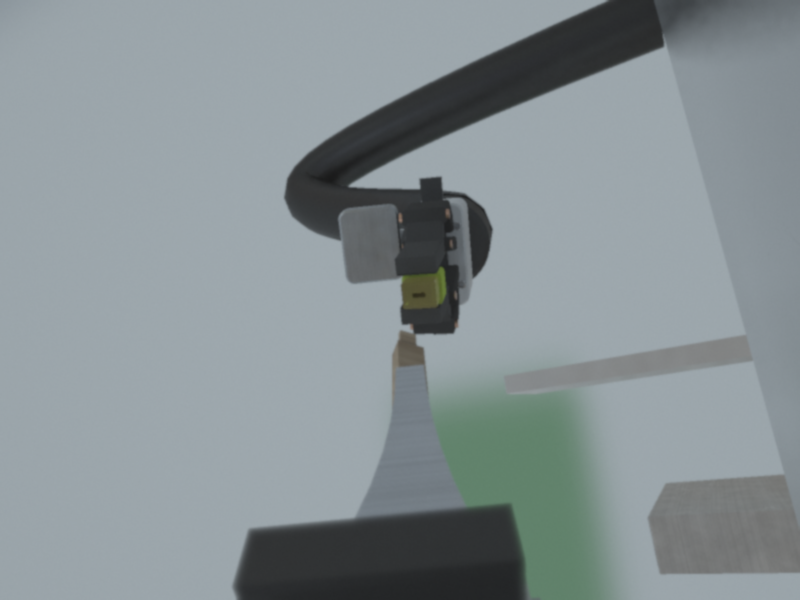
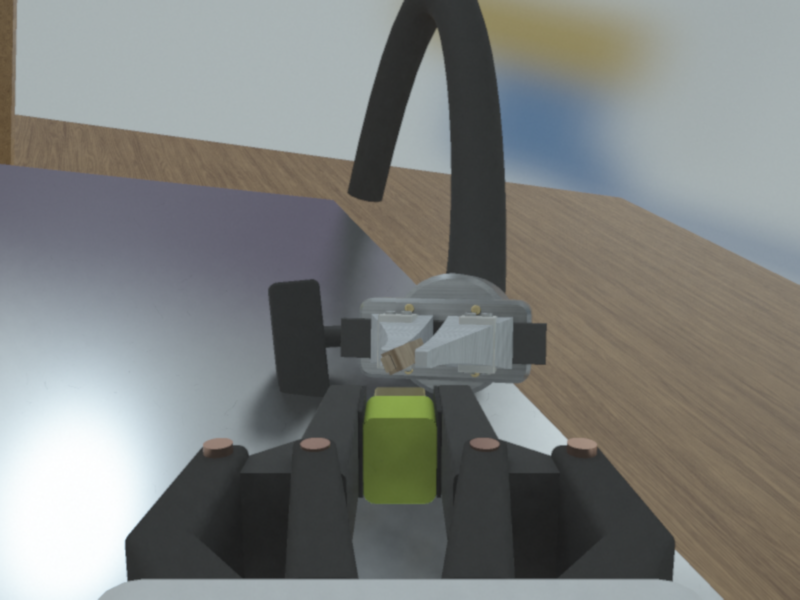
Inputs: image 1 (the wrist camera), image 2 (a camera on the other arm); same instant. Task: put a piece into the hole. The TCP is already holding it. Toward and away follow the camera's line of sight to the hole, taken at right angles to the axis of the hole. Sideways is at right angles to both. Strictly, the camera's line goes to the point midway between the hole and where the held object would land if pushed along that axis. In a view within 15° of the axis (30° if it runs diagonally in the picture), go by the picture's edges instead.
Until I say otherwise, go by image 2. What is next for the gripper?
Swing the piece's back end 12° to the left and 9° nearer to the camera, pivoting on its tip. Turn it 26° anticlockwise, as seen from its back end. Shift the piece 4.4 mm to the right and 6.6 mm nearer to the camera. Then guide it straight in.
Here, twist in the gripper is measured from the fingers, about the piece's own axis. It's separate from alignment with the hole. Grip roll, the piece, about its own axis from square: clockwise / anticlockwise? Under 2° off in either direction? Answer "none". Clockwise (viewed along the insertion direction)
Clockwise
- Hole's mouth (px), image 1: (418, 295)
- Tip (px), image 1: (407, 334)
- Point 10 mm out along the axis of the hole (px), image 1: (415, 301)
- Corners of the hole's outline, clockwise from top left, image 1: (412, 293), (425, 292), (425, 297), (412, 298)
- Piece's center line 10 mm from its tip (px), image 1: (408, 351)
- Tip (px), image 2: (385, 364)
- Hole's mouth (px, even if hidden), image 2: (399, 418)
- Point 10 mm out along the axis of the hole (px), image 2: (399, 404)
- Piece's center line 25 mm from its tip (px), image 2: (401, 357)
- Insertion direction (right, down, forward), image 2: [0.00, 0.17, -0.99]
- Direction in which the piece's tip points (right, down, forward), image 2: [-0.21, 0.01, -0.98]
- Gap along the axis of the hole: 68.4 mm
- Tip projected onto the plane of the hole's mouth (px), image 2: (379, 445)
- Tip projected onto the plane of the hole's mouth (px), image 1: (433, 283)
